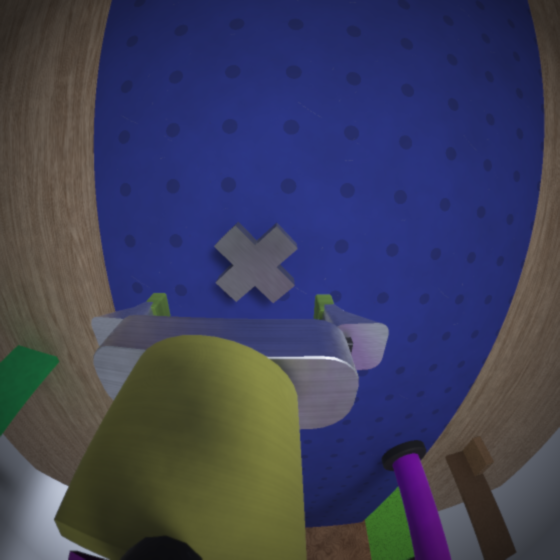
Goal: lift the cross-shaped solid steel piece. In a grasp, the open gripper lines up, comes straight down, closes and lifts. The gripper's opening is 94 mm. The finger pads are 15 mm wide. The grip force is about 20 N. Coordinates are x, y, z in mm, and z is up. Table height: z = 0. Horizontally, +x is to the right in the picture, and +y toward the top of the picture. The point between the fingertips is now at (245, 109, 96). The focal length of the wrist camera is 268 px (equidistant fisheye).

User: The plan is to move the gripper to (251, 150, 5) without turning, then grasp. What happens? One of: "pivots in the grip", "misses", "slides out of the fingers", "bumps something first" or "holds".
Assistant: slides out of the fingers
